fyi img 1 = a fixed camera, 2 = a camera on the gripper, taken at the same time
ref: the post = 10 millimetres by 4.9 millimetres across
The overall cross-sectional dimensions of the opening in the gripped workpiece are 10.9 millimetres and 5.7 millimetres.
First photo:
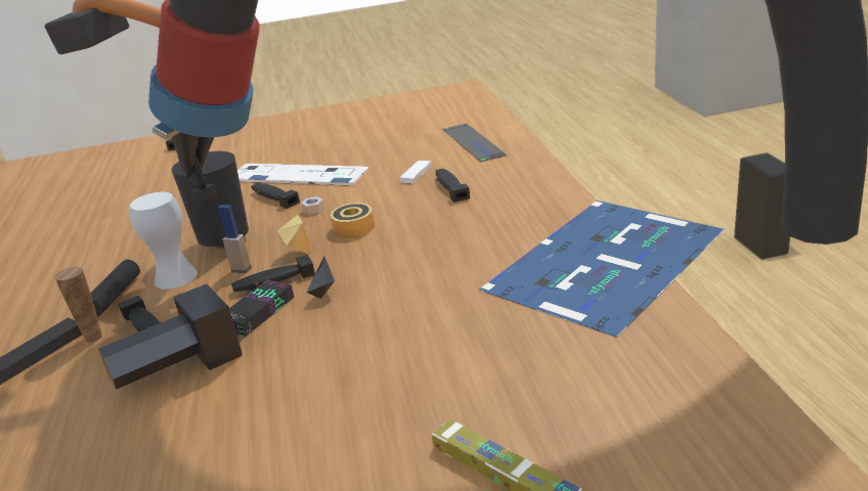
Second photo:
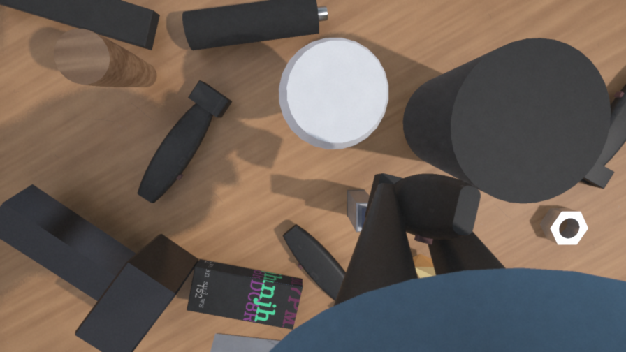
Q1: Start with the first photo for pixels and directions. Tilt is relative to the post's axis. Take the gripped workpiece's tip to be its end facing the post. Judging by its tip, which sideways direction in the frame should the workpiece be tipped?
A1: Left
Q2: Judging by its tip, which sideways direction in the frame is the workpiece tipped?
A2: Right
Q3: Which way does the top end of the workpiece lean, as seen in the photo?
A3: Left
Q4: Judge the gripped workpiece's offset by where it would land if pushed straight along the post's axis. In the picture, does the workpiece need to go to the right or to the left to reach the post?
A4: It needs to go to the right.
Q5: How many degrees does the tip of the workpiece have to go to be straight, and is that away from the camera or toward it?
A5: 7°, away from the camera
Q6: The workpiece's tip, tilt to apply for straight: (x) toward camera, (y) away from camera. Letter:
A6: y
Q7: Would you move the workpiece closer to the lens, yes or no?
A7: Yes
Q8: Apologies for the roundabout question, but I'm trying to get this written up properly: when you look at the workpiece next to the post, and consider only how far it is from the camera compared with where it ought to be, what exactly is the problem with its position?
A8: It's too far from the camera
